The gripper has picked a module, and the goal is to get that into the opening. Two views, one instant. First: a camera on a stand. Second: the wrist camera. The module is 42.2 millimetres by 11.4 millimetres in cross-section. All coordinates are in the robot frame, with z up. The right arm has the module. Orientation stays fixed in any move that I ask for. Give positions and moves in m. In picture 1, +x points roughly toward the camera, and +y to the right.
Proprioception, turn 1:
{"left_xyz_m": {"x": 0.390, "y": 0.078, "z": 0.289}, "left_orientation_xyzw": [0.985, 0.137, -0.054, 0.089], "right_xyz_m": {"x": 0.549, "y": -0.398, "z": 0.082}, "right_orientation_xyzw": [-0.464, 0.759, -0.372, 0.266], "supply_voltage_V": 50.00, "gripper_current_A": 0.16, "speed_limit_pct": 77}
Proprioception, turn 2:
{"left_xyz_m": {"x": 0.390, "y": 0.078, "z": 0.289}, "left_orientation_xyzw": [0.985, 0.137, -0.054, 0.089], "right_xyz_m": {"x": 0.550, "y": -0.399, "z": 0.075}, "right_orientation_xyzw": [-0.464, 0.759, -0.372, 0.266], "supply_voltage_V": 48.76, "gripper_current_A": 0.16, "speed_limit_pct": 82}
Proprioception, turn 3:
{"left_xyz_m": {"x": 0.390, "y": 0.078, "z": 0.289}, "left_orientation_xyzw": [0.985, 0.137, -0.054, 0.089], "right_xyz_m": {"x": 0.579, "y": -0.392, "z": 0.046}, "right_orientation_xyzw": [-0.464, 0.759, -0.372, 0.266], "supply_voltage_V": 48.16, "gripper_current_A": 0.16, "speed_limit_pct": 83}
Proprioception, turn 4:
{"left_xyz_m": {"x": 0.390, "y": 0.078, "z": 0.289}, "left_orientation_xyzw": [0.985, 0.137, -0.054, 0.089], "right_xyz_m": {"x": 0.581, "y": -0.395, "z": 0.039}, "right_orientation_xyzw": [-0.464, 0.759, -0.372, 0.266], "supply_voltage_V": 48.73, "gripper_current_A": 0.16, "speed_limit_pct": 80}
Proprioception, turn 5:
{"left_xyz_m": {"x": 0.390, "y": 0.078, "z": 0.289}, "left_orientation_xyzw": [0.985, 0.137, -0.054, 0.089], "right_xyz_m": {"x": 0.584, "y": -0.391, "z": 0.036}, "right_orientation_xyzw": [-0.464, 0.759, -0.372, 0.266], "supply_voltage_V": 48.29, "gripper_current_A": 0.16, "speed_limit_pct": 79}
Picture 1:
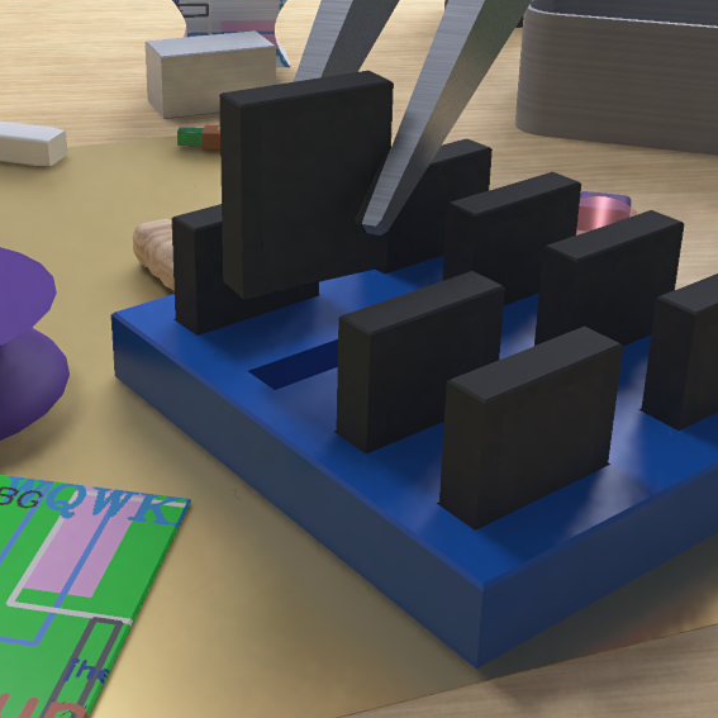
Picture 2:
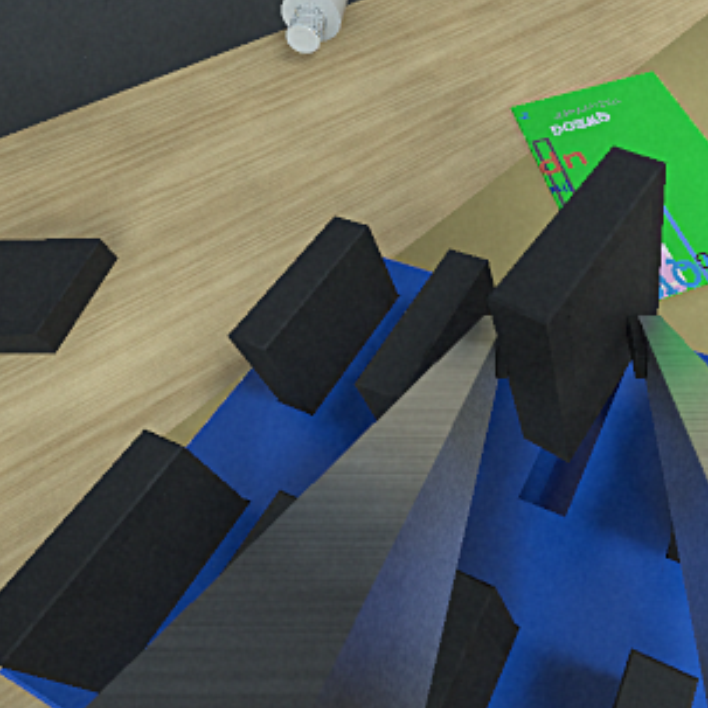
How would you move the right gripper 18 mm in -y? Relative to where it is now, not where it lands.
{"x": 0.000, "y": -0.018, "z": 0.000}
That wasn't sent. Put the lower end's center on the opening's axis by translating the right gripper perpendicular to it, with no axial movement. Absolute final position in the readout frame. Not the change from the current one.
{"x": 0.585, "y": -0.385, "z": 0.036}
